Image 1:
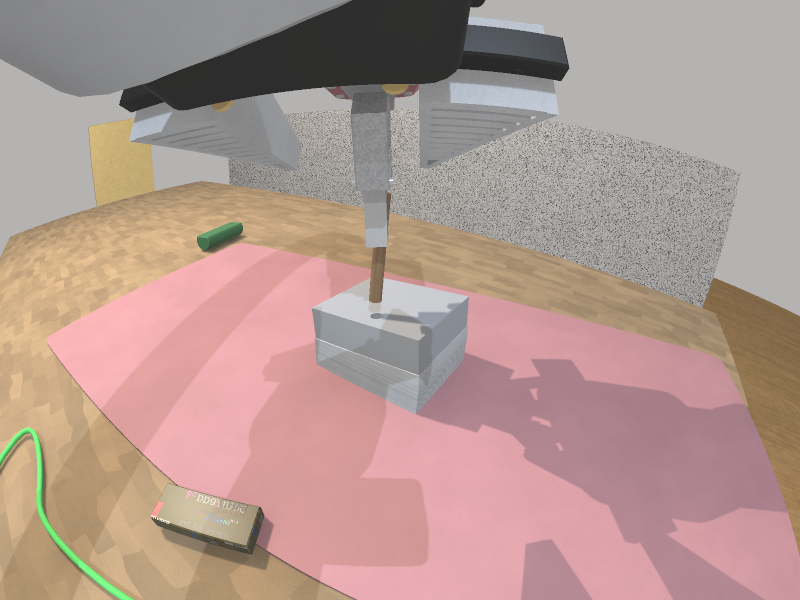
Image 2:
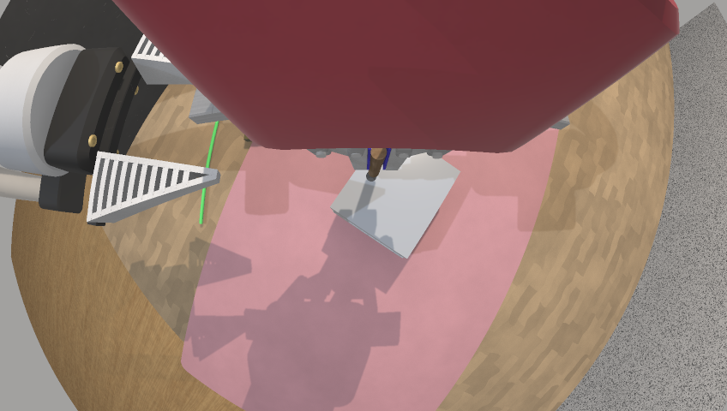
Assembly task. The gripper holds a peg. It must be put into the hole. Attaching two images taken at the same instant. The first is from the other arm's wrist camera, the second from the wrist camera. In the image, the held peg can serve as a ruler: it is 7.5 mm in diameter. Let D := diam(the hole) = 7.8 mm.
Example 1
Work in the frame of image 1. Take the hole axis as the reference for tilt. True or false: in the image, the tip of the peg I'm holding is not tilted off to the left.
False

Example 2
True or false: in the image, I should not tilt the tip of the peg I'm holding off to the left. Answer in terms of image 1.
True

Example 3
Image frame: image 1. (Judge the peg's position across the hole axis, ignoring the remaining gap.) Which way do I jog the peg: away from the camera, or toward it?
toward

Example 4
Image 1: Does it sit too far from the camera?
Yes.
